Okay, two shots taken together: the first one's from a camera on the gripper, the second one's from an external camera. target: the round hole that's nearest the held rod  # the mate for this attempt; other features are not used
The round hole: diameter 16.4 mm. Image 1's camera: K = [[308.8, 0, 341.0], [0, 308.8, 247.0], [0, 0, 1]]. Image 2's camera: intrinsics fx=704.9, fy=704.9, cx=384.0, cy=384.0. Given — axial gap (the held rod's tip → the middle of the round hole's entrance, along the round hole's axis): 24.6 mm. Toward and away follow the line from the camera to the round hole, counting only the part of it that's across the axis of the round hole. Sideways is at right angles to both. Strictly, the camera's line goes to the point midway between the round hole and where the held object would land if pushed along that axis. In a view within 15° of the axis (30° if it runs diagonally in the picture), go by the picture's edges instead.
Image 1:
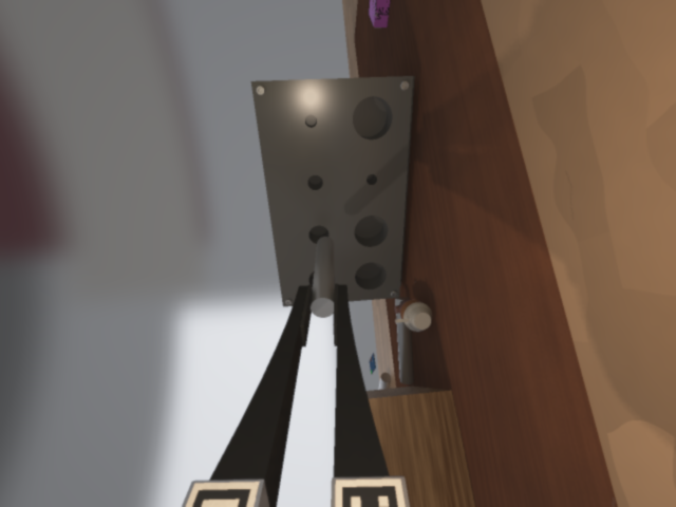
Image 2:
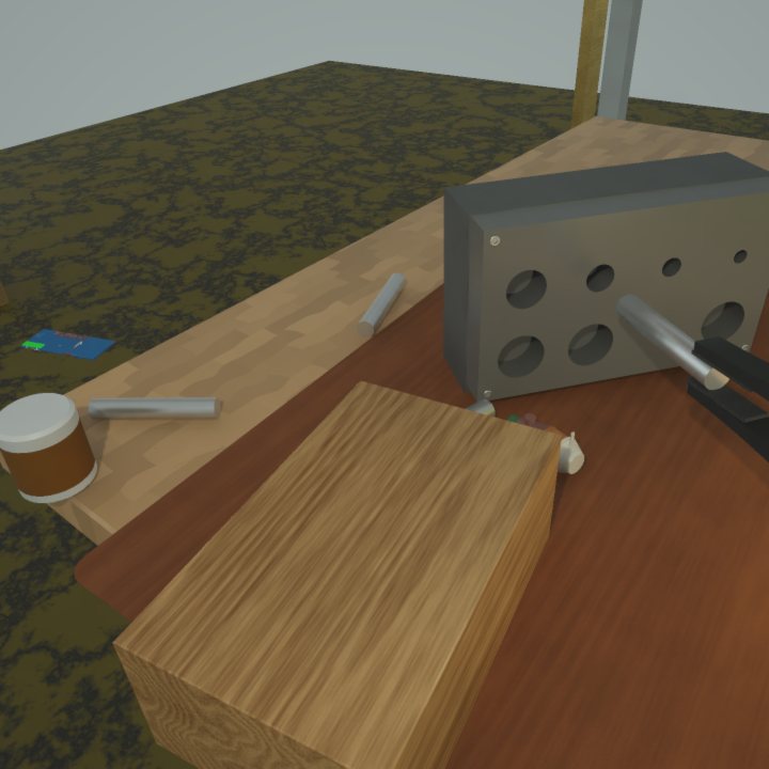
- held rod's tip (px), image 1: (325, 244)
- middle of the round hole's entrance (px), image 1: (319, 235)
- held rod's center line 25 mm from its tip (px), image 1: (324, 260)
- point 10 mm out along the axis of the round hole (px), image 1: (319, 240)
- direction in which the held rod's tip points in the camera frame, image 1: [-0.03, -0.44, 0.90]
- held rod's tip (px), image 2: (626, 305)
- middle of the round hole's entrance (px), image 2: (600, 278)
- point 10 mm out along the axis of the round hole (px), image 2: (609, 286)
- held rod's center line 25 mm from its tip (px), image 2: (653, 326)
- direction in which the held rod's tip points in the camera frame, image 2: [-0.23, -0.50, 0.84]
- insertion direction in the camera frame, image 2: [-0.23, -0.55, 0.80]
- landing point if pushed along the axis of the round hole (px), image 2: (604, 284)
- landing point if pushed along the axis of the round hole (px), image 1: (324, 231)

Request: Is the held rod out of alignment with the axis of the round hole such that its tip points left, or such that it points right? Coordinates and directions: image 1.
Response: right

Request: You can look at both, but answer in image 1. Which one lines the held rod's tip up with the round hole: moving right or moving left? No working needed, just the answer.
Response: left

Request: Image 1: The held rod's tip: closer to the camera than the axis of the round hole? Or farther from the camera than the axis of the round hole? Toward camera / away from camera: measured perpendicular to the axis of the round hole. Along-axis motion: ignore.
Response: closer

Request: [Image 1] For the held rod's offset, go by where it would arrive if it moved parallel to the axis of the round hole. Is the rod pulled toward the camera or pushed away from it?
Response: pulled

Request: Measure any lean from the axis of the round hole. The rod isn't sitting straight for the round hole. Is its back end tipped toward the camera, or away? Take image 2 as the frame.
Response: Toward

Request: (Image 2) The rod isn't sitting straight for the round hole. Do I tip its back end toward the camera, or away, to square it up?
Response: Away
